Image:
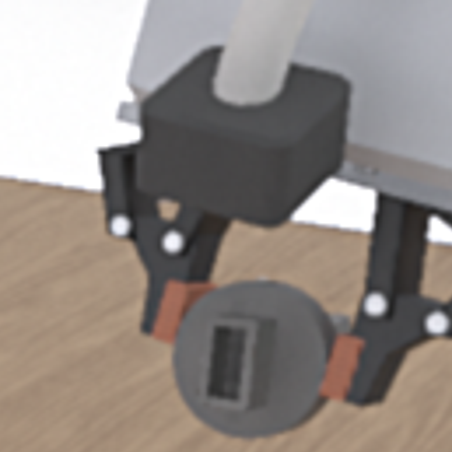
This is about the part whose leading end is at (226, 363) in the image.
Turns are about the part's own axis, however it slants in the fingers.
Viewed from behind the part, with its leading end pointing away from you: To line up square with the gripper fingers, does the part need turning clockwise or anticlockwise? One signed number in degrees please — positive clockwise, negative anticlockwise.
-11
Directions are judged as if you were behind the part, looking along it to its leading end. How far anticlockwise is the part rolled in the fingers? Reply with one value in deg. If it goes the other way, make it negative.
-11
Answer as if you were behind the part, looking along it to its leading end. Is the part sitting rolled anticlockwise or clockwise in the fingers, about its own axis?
clockwise
